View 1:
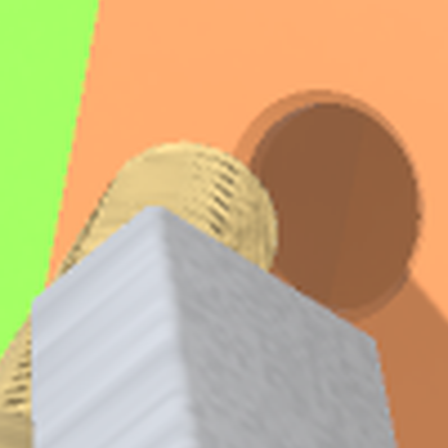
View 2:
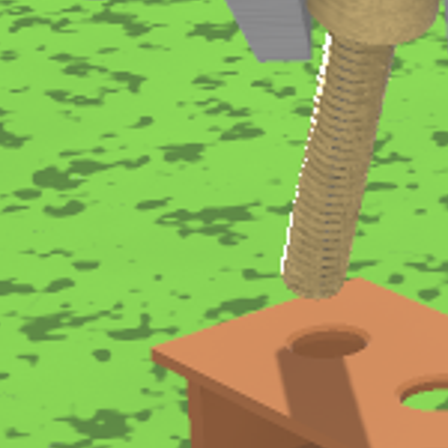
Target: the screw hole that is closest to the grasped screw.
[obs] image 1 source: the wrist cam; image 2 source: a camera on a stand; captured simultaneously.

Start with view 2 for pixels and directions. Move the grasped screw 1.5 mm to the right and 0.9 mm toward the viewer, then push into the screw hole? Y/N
No. Swing the grasped screw's tail end 11° to the left and 25° away from the viewer, pivoting on its tip. Then make that move, and guide it straight in.
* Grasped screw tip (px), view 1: (189, 227)
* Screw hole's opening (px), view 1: (322, 208)
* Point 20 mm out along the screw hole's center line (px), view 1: (59, 247)
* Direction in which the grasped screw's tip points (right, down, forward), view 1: [0.19, -0.24, 0.95]
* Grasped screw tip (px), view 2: (312, 277)
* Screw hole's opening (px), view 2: (328, 340)
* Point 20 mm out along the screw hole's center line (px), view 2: (319, 185)
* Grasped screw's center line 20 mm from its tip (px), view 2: (337, 159)
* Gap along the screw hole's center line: 8.0 mm
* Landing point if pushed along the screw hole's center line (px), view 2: (315, 338)
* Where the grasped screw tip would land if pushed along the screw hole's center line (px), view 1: (289, 212)
